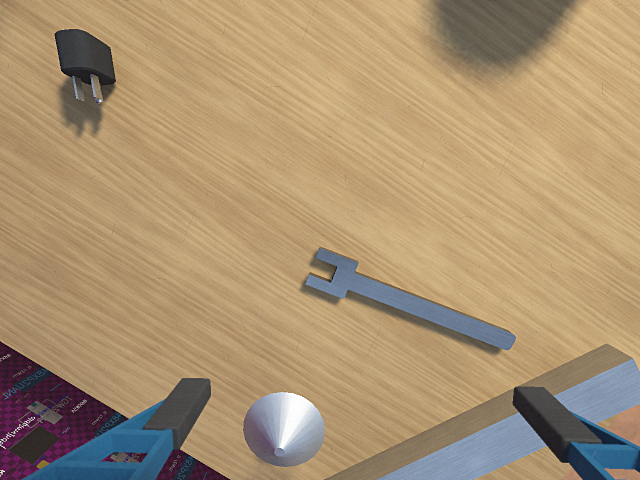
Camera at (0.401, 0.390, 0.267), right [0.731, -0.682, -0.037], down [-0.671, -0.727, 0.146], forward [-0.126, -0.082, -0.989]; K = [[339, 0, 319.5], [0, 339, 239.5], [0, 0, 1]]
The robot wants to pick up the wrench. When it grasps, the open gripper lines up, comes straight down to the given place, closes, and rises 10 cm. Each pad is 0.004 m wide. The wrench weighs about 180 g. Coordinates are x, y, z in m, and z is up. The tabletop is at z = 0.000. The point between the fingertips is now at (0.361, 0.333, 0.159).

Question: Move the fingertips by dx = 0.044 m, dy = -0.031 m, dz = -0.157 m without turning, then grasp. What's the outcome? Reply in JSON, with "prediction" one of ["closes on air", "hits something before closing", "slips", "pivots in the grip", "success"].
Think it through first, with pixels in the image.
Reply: Open fingertips: (346, 267) and (477, 269)
Their height above the table: 0.003 m
Way in: a finger hits the wrench at (345, 265).
Answer: {"prediction": "hits something before closing"}

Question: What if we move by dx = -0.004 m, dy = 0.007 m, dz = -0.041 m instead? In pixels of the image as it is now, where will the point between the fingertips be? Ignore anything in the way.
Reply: (336, 334)

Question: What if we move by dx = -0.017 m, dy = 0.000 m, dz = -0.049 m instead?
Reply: (326, 354)

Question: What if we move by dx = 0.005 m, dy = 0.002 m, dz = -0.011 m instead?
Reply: (364, 363)
